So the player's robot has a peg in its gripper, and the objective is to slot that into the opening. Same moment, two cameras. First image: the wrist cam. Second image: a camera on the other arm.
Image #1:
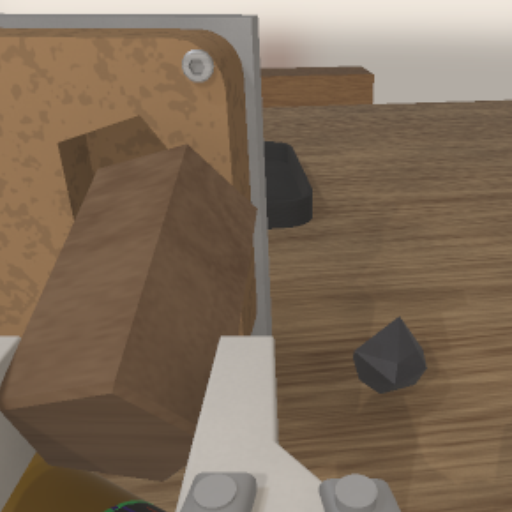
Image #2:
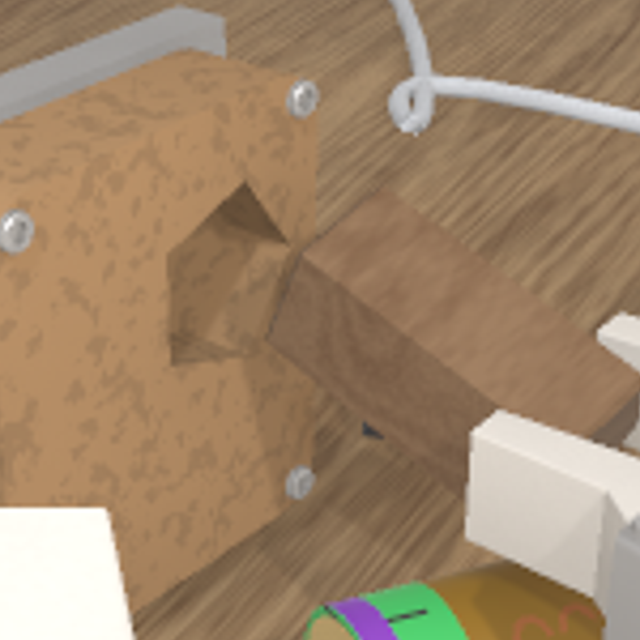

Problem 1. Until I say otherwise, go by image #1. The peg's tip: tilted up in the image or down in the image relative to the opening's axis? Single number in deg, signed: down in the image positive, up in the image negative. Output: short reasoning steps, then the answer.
Tip at (177, 204)
50 mm back along its center line: (120, 403)
If it were straight, that would be at (86, 322)
The difference has a component of 95.1 px down in the image
At about 5.26 px/mm, that's 95.1 / 5.26 = 18.1 mm
Its rear end leans asin(18.1 / 50) = 21° that way, so its tip points up in the image
Answer: -21

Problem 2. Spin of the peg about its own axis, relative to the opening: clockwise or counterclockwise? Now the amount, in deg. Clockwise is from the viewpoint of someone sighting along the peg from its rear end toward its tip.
0°

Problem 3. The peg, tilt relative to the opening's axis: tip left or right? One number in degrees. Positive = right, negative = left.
-1

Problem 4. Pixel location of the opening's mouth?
(127, 188)

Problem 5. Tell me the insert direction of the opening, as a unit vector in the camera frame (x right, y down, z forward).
[0.06, -0.47, 0.88]

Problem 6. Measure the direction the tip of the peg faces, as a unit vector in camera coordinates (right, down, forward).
[0.04, -0.76, 0.65]

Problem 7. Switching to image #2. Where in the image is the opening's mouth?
(225, 281)

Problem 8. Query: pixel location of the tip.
(329, 266)

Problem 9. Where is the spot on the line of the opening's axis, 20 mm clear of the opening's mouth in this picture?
(314, 314)

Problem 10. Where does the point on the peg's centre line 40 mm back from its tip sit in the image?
(506, 401)

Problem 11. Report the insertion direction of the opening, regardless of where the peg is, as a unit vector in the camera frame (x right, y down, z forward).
[-0.70, -0.30, 0.65]

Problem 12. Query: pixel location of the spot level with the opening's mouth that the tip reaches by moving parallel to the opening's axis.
(281, 249)

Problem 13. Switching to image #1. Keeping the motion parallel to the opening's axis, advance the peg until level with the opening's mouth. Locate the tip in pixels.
(190, 188)

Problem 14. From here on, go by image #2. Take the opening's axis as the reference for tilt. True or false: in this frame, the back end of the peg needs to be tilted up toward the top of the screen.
True
